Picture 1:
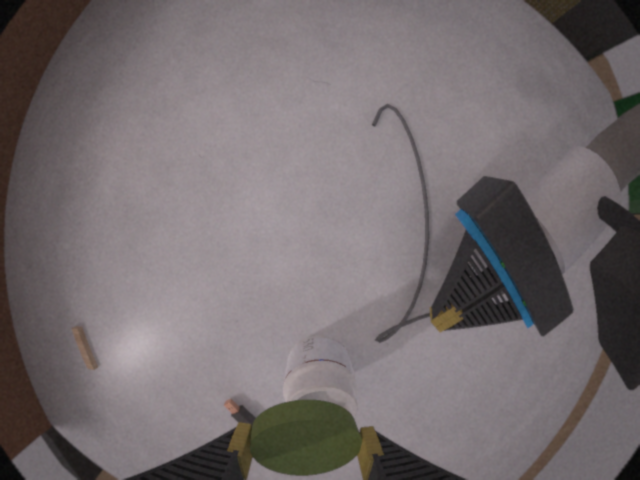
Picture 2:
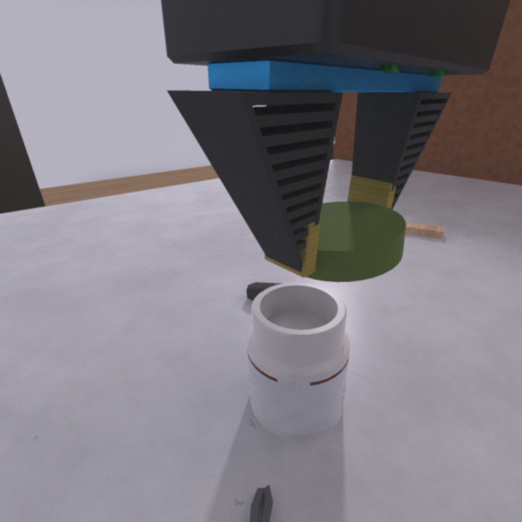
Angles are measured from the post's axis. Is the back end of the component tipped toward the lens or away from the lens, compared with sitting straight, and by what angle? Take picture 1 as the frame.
Away from the lens, 2°
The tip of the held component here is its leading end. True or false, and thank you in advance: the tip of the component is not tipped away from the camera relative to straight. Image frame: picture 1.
True
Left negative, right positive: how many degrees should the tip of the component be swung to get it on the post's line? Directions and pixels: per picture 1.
5°
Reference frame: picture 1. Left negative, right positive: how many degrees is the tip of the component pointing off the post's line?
-5°
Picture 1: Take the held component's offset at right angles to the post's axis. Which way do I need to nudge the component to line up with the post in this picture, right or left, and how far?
Right, 9.0 mm
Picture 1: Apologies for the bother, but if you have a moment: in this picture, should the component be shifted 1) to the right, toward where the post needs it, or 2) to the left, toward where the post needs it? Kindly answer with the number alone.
1
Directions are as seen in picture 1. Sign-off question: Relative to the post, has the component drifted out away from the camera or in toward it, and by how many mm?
In toward the camera, 12.8 mm
